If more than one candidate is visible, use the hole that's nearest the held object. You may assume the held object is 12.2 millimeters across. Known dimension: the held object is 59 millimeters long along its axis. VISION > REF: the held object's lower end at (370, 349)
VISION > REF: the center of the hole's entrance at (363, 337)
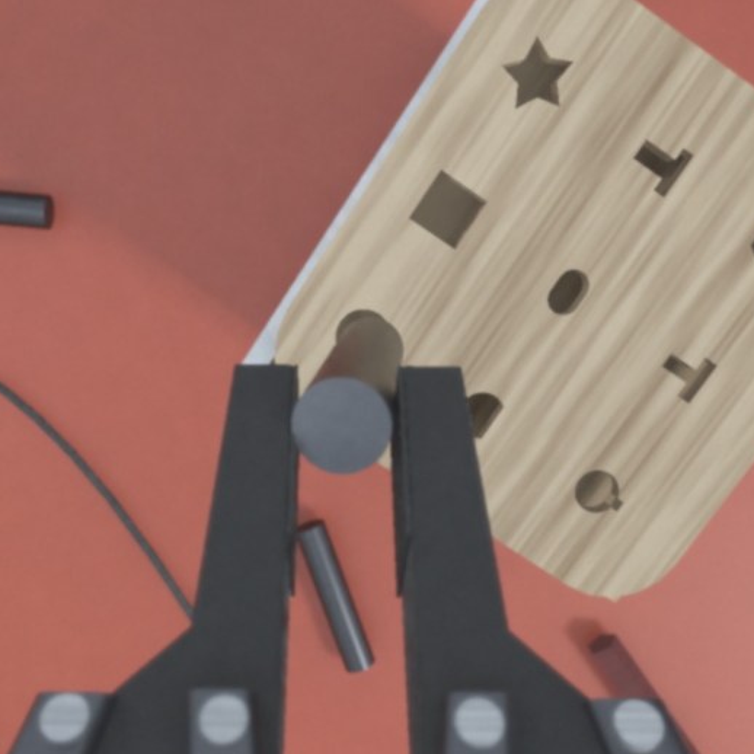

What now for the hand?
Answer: Tilt the held object's tail end 6° right and 3° up in the image, pivoting on its tip. Move the held object 1 mm down in the image. Then guide it straight in.

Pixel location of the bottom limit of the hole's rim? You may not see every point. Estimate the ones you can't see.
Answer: (363, 364)

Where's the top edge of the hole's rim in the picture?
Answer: (363, 309)

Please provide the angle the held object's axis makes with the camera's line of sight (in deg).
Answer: 10°

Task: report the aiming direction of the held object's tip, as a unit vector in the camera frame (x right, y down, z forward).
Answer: [0.11, -0.23, 0.97]

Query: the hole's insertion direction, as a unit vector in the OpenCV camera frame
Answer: [0.00, -0.18, 0.98]

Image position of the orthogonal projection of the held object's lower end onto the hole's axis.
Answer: (371, 357)

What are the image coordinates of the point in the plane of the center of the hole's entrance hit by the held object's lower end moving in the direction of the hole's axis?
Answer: (362, 331)

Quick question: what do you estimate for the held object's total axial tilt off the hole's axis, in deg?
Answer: 7°
